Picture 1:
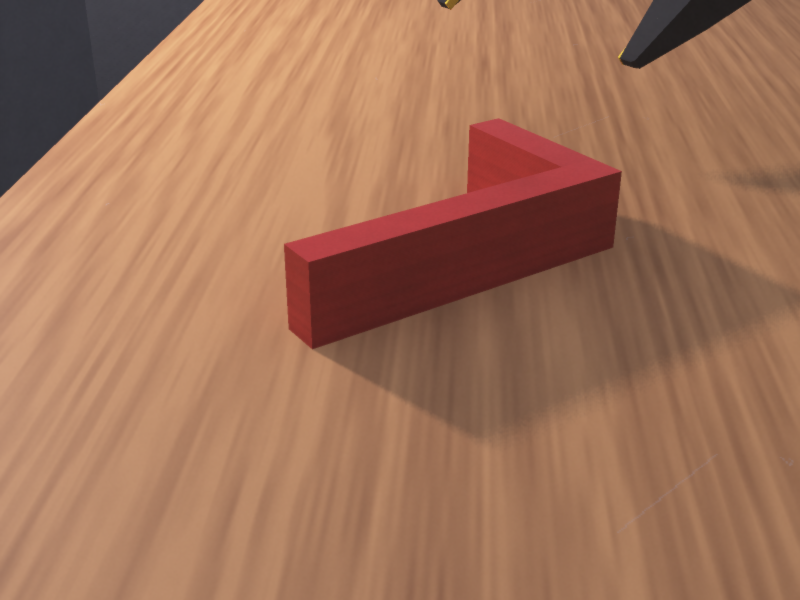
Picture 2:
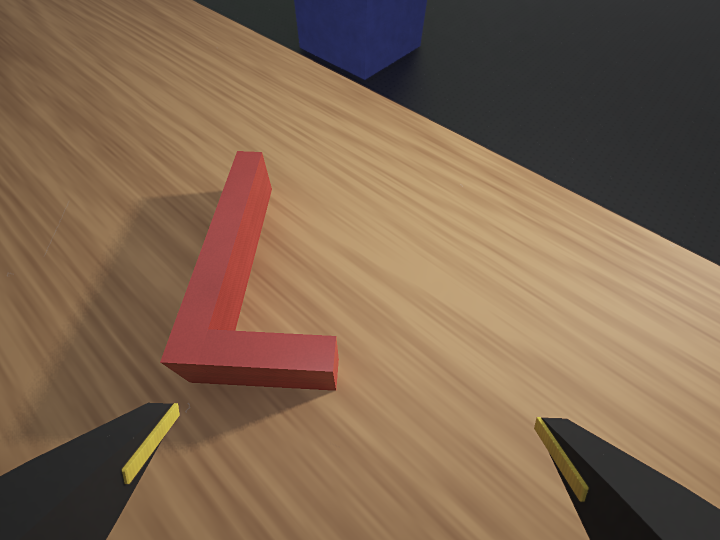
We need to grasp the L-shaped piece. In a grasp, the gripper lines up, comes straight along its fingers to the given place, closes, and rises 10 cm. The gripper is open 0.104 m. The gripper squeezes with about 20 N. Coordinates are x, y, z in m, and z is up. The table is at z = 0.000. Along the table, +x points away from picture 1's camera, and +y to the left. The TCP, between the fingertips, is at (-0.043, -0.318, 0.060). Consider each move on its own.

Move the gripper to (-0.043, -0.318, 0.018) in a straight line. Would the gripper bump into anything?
No.

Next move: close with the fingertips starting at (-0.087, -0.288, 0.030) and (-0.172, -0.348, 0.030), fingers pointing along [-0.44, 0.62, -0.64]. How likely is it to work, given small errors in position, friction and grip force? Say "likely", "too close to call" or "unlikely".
too close to call

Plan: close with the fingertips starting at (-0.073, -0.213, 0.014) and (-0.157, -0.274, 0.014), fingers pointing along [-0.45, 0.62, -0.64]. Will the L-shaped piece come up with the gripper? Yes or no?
No

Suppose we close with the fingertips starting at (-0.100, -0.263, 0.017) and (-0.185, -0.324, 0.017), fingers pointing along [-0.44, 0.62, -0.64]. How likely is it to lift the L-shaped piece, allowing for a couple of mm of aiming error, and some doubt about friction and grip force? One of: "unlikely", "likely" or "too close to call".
likely

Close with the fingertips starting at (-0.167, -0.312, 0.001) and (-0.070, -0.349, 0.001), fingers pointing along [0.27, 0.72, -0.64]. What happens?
A finger hits the table on the way in.

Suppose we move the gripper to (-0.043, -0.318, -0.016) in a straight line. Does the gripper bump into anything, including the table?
Yes
